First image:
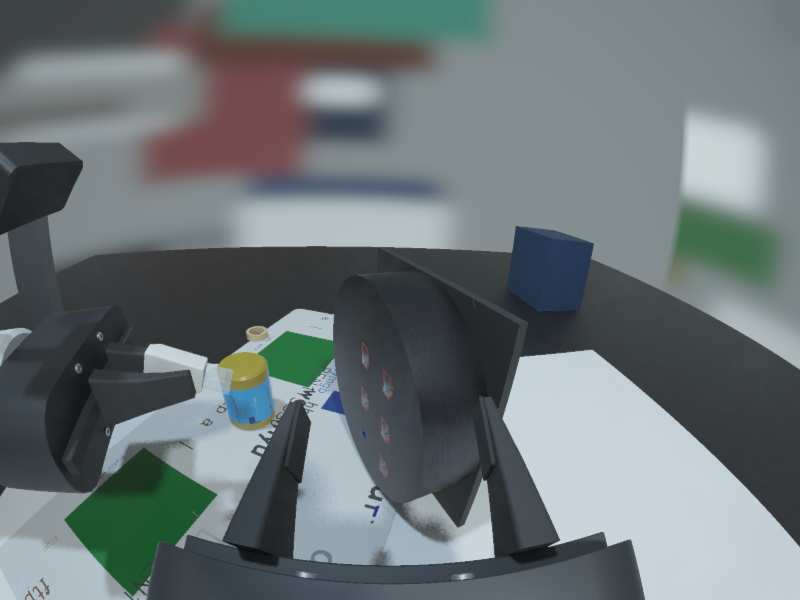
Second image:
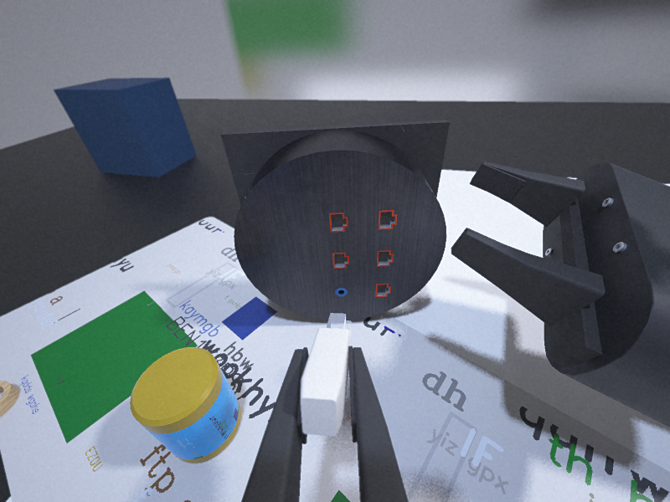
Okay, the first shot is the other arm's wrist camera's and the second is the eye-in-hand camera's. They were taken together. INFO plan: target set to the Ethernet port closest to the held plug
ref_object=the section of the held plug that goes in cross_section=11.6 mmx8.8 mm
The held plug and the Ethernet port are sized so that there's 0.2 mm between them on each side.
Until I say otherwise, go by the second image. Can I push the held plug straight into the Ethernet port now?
No. Tilt the held plug's rear end 7° right and 21° away from the camera, pivoting on its tip. Shift the held plug 3.7 mm toward the camera. Then slide it straight in.
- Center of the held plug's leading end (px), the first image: (231, 382)
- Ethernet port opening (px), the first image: (364, 356)
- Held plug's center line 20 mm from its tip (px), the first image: (195, 373)
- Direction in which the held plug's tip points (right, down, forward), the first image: [0.86, 0.27, 0.44]
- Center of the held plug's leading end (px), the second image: (338, 325)
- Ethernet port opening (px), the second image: (337, 222)
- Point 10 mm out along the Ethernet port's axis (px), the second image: (337, 231)
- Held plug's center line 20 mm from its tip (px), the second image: (332, 354)
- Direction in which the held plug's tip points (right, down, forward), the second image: [0.11, -0.30, 0.95]
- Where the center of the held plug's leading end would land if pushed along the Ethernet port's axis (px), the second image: (337, 227)
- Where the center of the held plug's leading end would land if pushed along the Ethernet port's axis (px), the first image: (364, 361)
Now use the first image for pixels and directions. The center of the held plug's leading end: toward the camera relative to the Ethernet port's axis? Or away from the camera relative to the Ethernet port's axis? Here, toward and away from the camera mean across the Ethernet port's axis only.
Away
